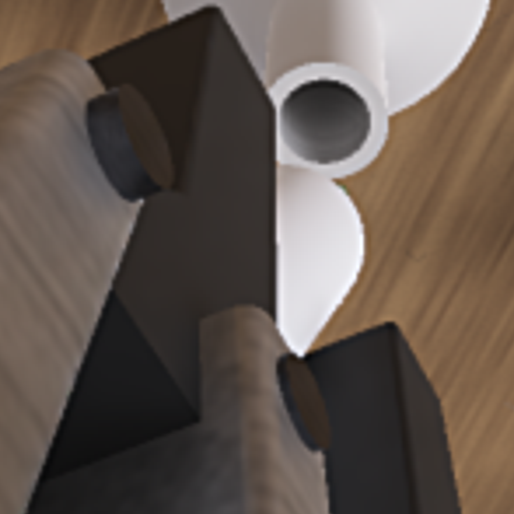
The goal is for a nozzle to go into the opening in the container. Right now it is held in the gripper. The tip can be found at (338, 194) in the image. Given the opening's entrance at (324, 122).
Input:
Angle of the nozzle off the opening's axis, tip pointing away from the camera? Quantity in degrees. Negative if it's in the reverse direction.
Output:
20
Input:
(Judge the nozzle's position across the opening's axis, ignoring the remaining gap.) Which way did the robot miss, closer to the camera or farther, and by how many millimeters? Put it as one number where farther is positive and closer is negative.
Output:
-0.8 mm
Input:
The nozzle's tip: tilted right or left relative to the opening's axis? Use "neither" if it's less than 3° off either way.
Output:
right
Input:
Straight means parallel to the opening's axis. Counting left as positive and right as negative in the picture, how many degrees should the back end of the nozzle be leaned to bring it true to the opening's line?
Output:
-9°
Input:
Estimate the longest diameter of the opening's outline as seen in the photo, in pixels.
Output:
93 px
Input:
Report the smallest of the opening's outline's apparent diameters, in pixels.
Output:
84 px
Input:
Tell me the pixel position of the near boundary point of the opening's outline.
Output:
(324, 79)
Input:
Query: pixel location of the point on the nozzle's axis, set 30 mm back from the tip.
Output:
(293, 235)
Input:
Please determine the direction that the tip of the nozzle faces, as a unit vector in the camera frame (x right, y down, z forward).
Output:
[0.19, -0.06, 0.98]
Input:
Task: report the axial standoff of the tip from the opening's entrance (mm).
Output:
21.5 mm
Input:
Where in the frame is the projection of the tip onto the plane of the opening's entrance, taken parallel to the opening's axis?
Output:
(337, 116)
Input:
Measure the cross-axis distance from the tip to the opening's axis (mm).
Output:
1.8 mm
